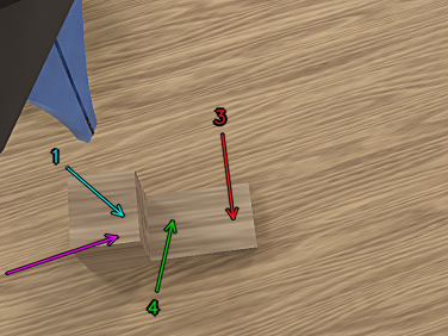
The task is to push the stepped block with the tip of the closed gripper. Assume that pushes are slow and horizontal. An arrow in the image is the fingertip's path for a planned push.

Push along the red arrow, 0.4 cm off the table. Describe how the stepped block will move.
It slides, and turns clockwise by about 20° (seen from above).
